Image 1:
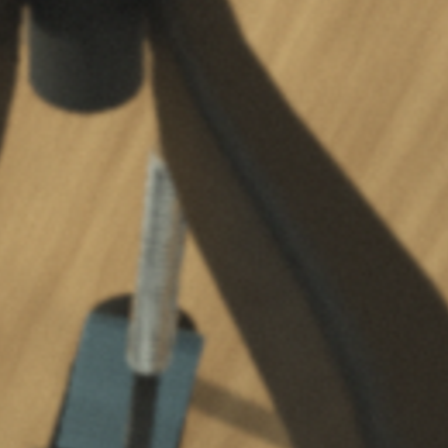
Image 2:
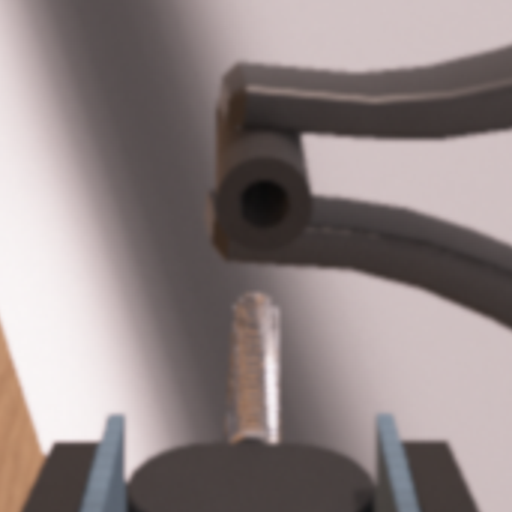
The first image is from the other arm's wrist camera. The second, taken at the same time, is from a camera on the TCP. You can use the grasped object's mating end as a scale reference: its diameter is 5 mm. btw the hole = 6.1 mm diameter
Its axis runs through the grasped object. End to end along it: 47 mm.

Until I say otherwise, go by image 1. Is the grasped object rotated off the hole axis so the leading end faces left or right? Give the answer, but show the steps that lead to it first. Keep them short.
Leading end at (173, 150)
30 mm back along its center line: (151, 339)
If it were straight, that would be at (164, 349)
The difference has a component of 13.3 px left
At about 9.1 px/mm, that's 13.3 / 9.1 = 1.5 mm
Its back end leans asin(1.5 / 30) = 3° that way, so its leading end points right
Answer: right
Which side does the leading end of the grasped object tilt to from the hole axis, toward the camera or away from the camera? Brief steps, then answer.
Leading end at (173, 150)
30 mm back along its center line: (151, 339)
If it were straight, that would be at (164, 349)
The difference has a component of 9.5 px away from the camera
At about 7.45 px/mm, that's 9.5 / 7.45 = 1.3 mm
Its back end leans asin(1.3 / 30) = 2° that way, so its leading end points toward the camera
Answer: toward
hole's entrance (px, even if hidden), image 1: (86, 72)
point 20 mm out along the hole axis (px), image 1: (85, 217)
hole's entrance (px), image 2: (264, 204)
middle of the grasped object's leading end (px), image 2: (256, 313)
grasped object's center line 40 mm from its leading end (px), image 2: (250, 499)
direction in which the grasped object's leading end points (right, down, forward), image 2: [0.02, -0.08, 1.00]
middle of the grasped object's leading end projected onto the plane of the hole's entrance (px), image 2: (254, 275)
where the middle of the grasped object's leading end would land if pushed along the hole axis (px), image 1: (177, 73)
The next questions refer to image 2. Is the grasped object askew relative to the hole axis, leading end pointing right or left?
right
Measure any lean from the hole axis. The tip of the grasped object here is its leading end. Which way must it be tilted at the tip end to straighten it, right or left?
left
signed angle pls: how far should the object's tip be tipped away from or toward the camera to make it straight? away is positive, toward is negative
-3°
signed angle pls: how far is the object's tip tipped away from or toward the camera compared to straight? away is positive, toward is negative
+3°
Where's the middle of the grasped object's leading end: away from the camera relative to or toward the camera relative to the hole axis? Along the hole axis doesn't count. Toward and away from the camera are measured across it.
away
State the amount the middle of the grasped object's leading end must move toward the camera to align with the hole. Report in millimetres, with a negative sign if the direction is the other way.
8.7
